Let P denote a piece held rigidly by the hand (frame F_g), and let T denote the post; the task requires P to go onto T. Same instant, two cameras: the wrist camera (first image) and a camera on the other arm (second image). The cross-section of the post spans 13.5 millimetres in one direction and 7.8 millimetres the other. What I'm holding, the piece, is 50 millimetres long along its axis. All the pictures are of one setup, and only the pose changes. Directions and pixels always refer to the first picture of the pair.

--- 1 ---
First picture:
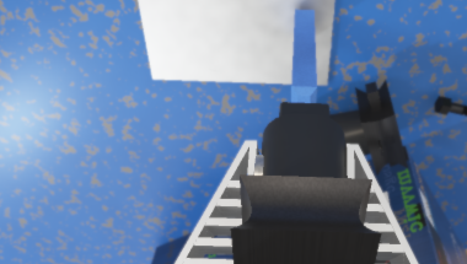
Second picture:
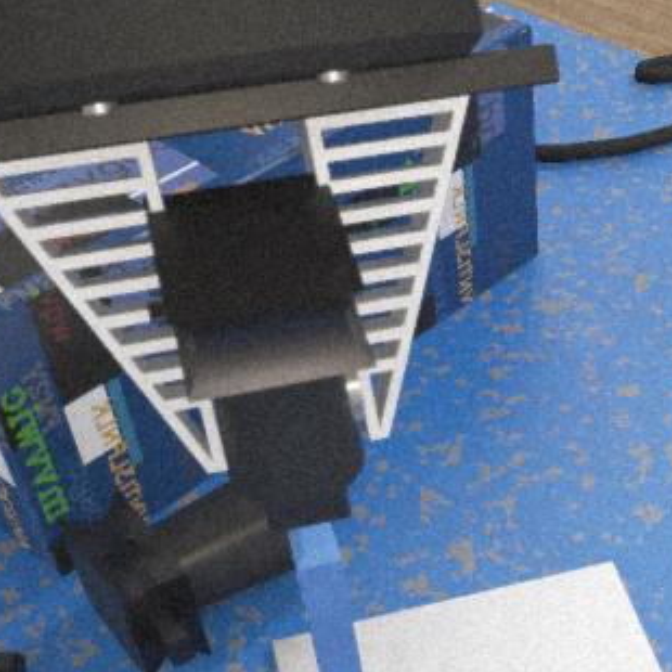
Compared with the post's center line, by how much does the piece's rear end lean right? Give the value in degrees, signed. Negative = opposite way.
0
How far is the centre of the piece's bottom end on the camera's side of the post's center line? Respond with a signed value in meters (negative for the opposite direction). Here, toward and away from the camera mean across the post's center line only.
0.0000
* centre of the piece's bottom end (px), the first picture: (303, 130)

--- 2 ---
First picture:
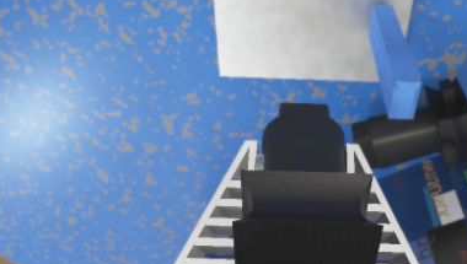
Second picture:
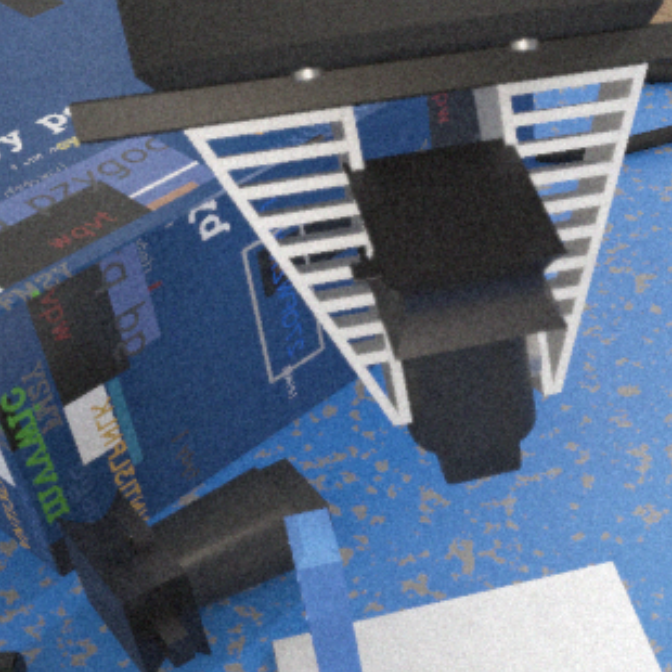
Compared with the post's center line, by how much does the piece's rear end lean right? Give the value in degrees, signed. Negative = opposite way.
1
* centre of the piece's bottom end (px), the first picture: (302, 131)
